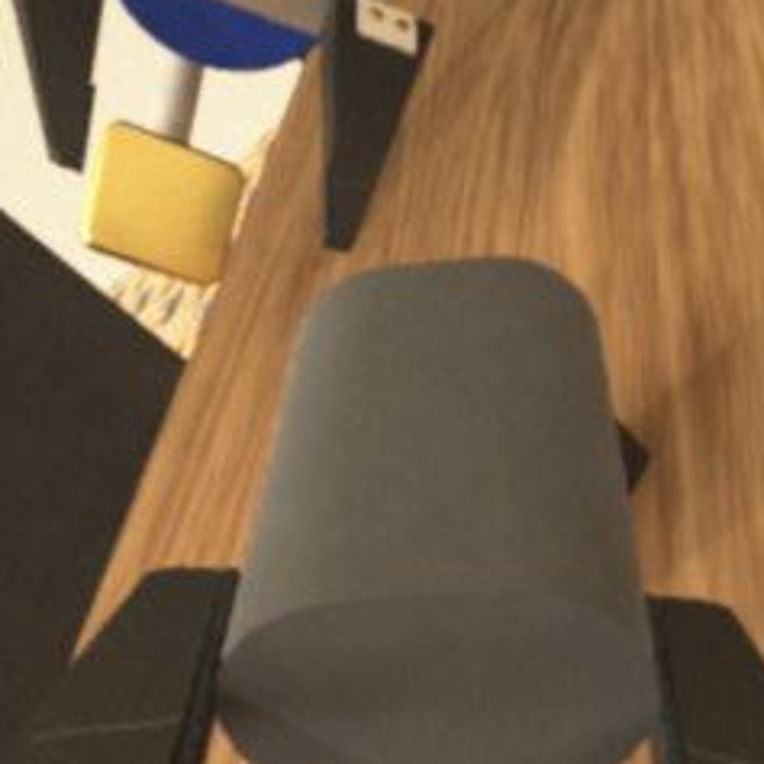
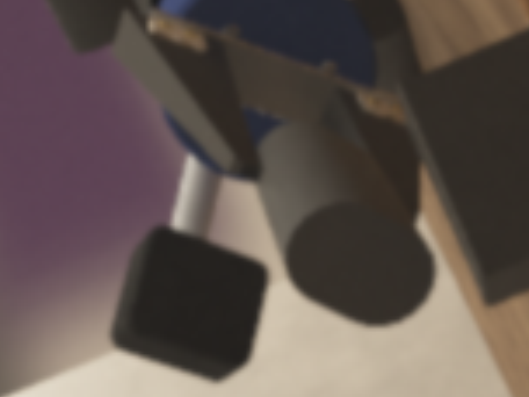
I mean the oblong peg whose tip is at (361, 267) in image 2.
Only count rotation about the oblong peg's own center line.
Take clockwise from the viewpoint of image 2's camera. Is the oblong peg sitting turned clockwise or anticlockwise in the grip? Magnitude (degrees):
10 degrees clockwise
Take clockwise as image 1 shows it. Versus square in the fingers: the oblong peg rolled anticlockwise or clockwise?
anticlockwise
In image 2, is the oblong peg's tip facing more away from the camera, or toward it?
toward
